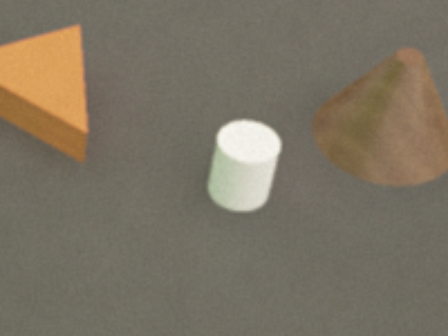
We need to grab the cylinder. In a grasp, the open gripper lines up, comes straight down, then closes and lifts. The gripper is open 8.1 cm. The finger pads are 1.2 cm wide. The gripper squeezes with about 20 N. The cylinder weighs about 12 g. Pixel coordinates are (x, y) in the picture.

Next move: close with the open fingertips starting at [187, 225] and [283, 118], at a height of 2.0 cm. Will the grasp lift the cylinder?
Yes
